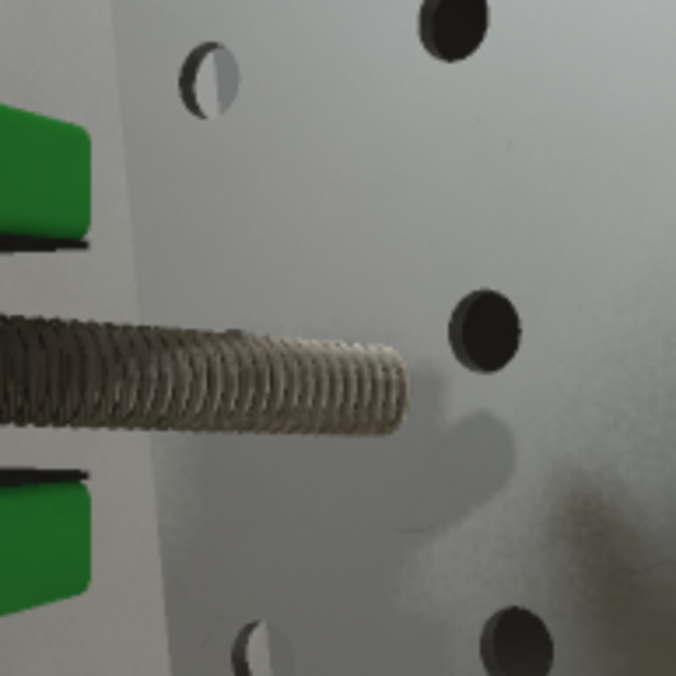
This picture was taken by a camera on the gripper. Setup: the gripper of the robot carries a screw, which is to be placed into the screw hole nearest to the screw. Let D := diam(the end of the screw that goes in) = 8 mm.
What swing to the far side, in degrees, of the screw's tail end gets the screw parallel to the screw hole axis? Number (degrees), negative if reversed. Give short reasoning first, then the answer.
Leading end at [384, 391]
30 mm back along its center line: [64, 373]
If it were straight, that would be at [137, 398]
The difference has a component of 85.1 px to the far side
At about 10.66 px/mm, that's 85.1 / 10.66 = 8.0 mm
Its tail end leans asin(8.0 / 30) = 15° that way, so its leading end points to the near side
=> -15

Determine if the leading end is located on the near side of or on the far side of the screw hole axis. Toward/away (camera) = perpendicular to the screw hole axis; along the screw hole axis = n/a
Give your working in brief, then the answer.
Leading end at [384, 391], screw hole at [484, 331]
Gap along the axis ≈ 20.0 mm
Pushed straight in, it lands at [503, 387]
Its miss has a component of 19.0 px to the near side
Scale that way ≈ 8.94 px/mm
Offset = 19.0 / 8.94 = 2.1 mm
=> near side

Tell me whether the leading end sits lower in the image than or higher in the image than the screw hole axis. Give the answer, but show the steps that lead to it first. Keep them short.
Leading end at [384, 391], screw hole at [484, 331]
Gap along the axis ≈ 20.0 mm
Pushed straight in, it lands at [503, 387]
Its miss has a component of 56.2 px toward the bottom of the picture
Scale that way ≈ 10.38 px/mm
Offset = 56.2 / 10.38 = 5.4 mm
=> lower

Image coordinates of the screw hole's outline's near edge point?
[521, 331]

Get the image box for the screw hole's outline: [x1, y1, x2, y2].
[448, 289, 521, 374]

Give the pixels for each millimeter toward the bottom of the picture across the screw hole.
10.3

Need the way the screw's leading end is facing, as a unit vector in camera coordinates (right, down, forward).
[0.68, 0.06, 0.73]

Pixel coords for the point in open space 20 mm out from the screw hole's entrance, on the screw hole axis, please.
[364, 328]
